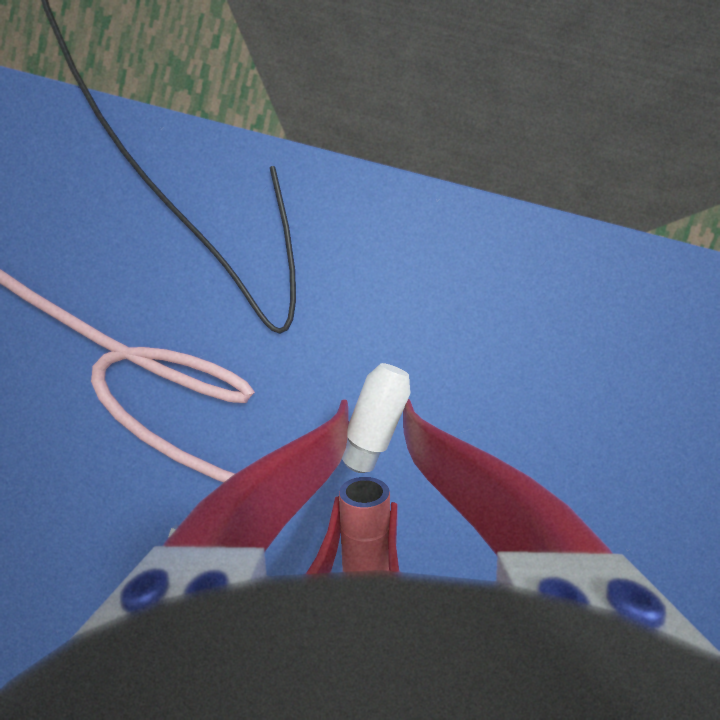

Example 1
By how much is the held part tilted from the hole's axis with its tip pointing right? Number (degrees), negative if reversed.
-22
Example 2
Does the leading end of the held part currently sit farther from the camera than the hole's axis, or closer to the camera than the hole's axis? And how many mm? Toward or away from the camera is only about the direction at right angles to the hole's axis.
4 mm farther
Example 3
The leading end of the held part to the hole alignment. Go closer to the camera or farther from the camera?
closer
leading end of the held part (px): (356, 465)
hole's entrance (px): (364, 491)
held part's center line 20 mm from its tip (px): (371, 427)
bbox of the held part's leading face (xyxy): [344, 457, 367, 473]
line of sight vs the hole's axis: 56°
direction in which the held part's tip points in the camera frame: [-0.34, 0.92, 0.21]
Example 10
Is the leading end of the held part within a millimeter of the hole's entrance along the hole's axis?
no
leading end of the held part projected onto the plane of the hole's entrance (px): (356, 486)
